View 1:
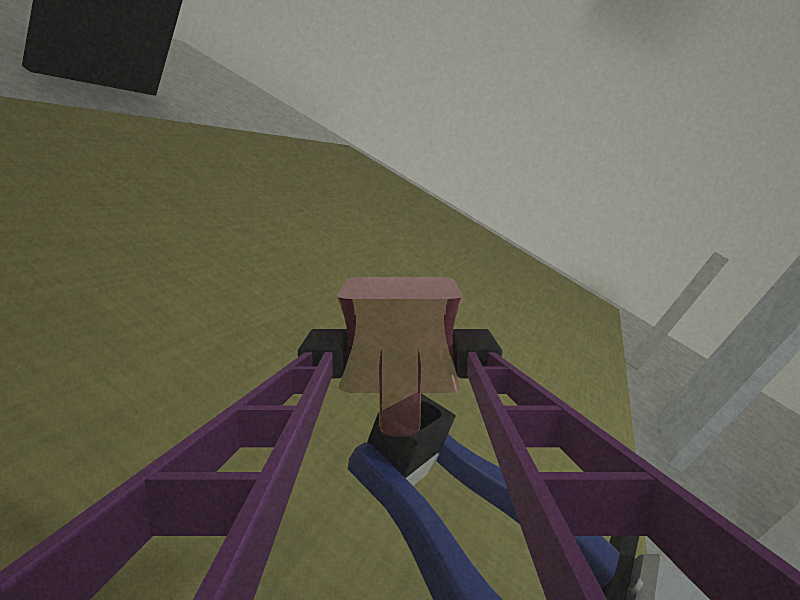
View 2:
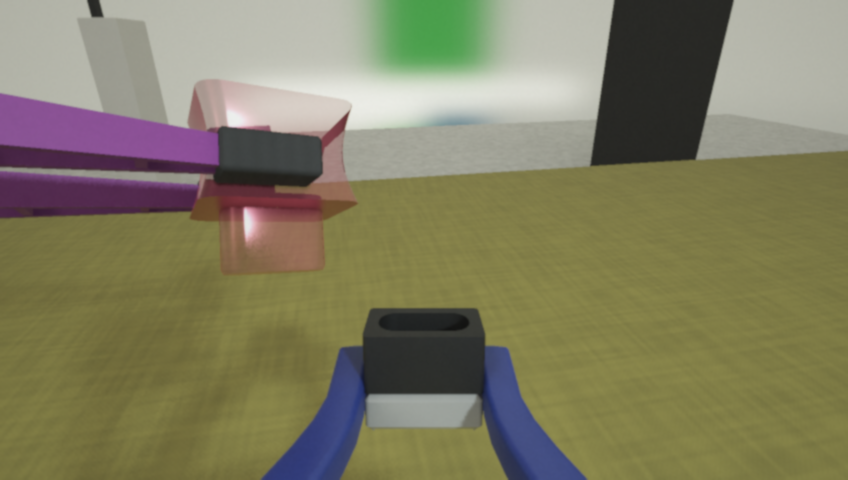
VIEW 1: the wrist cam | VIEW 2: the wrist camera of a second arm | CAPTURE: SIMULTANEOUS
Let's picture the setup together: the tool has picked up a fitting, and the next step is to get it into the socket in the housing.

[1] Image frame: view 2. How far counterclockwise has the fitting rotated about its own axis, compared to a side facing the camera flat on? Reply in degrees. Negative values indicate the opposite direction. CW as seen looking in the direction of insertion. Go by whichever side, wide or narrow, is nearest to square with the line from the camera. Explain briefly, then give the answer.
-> Across its leading end, its midline runs from [224, 275] to [321, 270]
Square to the camera, that would run from [223, 275] to [323, 269]
So it's rolled about 13° counterclockwise
Answer: 13
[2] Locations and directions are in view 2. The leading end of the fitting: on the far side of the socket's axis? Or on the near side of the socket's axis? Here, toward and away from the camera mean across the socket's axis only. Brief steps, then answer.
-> View 2: leading end at [275, 272], socket at [423, 321]
View 1: leading end at [399, 418], socket at [418, 414]
Let g be the gap along the axis, d the offset away from view 2's camera, and s the offset to the right in view 2
s ≈ -31.6 mm
In view 2 it looks 10.0 mm out along the axis: 0.91 g + 0.41 d + 0.07 s = 10.0
In view 1 it looks -4.0 mm across the axis (right is positive): -0.98 d + 0.18 s = -4.0
Solving: g = 14.2 mm, d = -1.7 mm
Answer: Near side
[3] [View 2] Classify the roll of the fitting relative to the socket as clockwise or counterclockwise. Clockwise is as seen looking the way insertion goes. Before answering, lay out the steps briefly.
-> Across its leading end, its midline runs from [224, 275] to [321, 270]
Matched to the socket, that would run from [228, 276] to [322, 269]
So it's rolled about 32° counterclockwise
Answer: Counterclockwise
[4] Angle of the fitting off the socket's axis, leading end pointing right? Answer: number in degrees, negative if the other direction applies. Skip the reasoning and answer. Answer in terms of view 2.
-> 1
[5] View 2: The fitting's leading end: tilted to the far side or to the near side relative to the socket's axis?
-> Near side
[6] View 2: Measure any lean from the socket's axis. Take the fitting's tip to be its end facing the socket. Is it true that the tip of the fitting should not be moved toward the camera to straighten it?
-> Yes
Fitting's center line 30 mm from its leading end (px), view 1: [399, 301]
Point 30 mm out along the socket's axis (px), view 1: [452, 331]
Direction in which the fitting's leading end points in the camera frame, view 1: [0.00, 0.98, 0.20]
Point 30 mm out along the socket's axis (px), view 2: [423, 191]
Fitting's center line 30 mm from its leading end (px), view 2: [269, 132]
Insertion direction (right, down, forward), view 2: [0.00, 0.97, 0.24]
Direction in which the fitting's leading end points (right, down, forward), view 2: [0.07, 0.99, -0.10]
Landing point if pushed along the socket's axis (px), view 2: [280, 334]
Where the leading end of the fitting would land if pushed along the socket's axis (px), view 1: [382, 463]
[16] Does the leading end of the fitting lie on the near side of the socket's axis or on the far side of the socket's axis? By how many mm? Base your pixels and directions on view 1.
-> Near side, 31.3 mm
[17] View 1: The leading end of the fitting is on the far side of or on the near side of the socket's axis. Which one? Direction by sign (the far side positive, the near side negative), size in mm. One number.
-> -31.3
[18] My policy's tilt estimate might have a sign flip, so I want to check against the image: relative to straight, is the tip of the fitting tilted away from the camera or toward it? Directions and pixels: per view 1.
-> The tip is tilted toward the camera.
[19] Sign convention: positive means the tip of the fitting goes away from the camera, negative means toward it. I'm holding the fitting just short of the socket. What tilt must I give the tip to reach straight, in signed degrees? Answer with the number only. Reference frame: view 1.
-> 3
